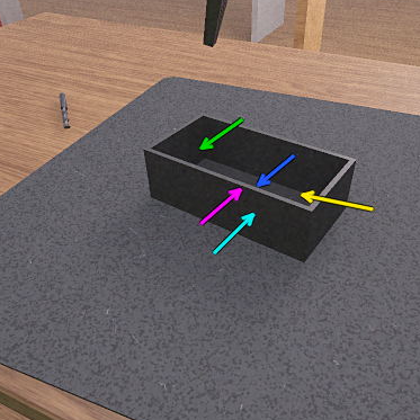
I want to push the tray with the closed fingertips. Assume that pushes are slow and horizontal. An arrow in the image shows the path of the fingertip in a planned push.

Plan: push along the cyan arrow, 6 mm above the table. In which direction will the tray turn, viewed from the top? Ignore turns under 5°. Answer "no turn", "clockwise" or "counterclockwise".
counterclockwise
